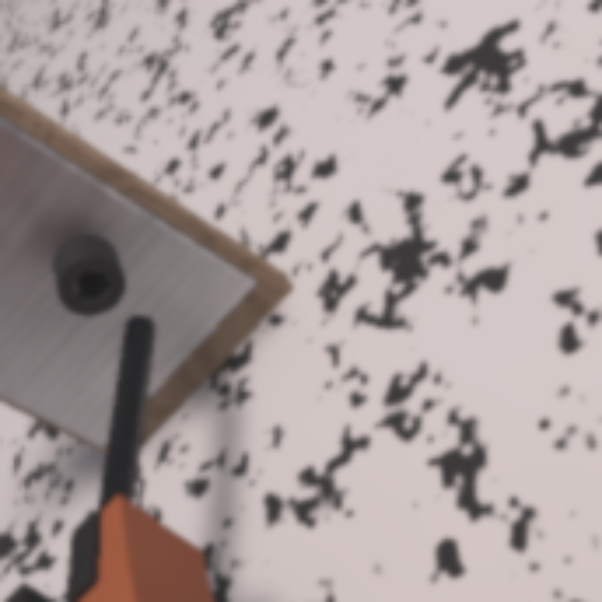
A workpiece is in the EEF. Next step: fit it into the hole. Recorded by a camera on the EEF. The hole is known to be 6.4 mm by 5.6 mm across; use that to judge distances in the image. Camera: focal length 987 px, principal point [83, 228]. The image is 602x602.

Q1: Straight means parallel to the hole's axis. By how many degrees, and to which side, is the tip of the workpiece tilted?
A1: 20.3° to the right
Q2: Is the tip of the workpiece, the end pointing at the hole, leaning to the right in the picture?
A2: Yes
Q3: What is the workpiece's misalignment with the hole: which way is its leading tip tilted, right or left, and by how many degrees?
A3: Right, 20.3 degrees
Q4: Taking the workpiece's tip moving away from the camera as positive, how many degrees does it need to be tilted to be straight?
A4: 16.4°
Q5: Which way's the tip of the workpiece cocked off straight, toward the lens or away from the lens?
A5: Toward
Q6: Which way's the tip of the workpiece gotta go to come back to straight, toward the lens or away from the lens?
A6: Away
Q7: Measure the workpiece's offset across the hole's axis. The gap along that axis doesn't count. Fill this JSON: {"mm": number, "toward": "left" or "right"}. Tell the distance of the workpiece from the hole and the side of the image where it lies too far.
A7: {"mm": 6.6, "toward": "right"}
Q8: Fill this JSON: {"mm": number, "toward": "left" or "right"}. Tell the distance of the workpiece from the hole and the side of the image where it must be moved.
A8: {"mm": 6.6, "toward": "left"}
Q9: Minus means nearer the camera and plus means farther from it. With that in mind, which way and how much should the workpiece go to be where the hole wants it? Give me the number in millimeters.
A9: -8.4 mm
